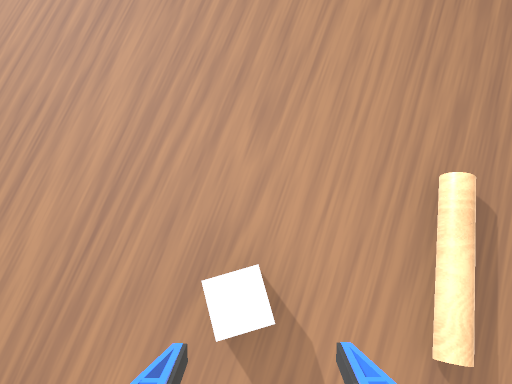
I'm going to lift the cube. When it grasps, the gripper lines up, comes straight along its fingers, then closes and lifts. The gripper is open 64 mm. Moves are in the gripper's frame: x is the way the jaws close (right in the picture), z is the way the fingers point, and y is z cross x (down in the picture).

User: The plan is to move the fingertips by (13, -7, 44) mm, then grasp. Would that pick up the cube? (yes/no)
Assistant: no
